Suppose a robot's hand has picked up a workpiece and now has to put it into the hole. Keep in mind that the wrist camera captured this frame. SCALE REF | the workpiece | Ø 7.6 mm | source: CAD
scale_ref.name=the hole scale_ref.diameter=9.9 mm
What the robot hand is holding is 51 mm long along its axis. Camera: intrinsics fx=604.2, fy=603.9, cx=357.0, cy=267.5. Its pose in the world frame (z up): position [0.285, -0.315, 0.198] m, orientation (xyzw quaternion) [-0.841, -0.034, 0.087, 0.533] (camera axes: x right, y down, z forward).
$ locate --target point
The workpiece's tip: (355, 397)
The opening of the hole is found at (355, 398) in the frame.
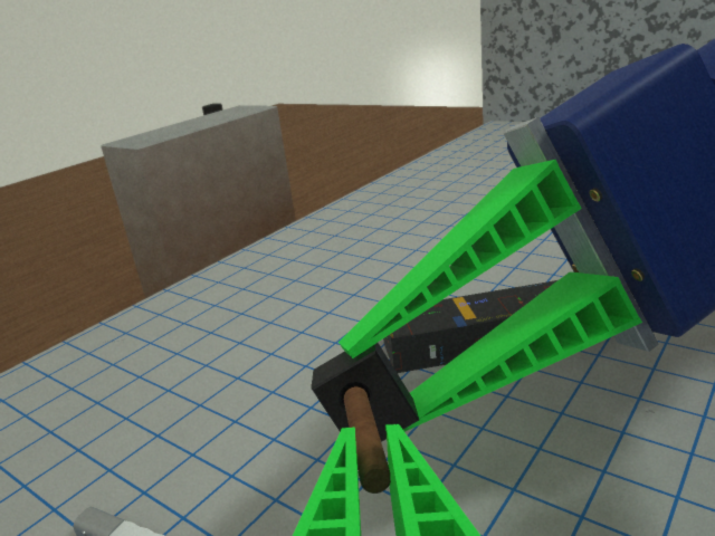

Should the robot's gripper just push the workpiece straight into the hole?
Not yet. Swing the workpiece's rear end 4° left, pivoting on its tip. Shift the workpiece 5 mm away from the camera. Then guide it straight in.

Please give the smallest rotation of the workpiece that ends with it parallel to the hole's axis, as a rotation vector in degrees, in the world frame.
[0, -1, -4]

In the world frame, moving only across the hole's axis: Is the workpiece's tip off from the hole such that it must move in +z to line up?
no

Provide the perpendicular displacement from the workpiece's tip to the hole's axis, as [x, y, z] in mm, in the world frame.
[0.0, -1.3, -4.9]

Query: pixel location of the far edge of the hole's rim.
(356, 411)

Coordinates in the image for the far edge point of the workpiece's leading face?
(356, 406)

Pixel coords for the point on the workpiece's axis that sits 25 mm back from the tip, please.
(364, 432)

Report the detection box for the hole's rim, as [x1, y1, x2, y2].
[341, 384, 370, 411]

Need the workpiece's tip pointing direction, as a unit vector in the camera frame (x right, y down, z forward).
[-0.10, -0.18, 0.98]

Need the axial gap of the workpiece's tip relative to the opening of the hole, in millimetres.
12

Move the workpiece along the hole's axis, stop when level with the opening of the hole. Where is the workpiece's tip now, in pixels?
(354, 384)

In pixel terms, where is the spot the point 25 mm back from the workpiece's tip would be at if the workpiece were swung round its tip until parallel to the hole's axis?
(357, 432)

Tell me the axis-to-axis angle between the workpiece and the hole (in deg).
4
